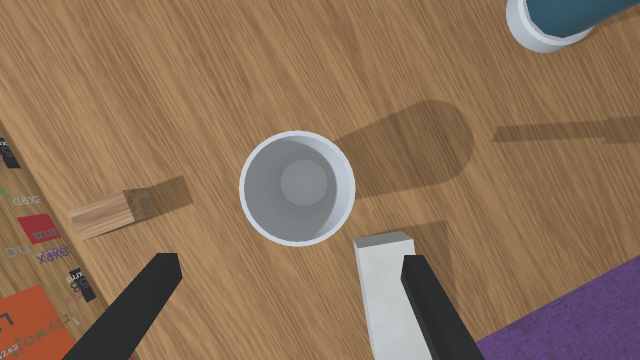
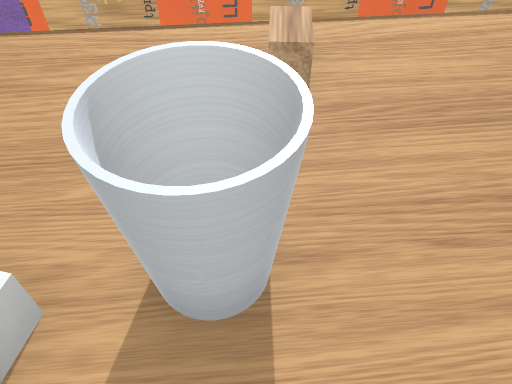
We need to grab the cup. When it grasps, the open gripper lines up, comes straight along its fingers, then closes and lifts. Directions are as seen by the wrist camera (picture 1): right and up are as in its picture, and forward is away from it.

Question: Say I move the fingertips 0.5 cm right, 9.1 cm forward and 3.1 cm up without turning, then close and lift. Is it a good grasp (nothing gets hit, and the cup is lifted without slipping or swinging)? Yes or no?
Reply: No

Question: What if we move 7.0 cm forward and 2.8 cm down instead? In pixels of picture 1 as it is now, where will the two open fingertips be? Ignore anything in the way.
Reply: [234, 271] and [370, 272]

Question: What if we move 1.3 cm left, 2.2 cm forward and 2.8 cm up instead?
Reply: [178, 196] and [362, 198]

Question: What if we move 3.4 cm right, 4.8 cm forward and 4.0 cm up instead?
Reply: [279, 172] and [433, 174]

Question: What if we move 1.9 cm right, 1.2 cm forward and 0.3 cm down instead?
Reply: [234, 262] and [432, 264]
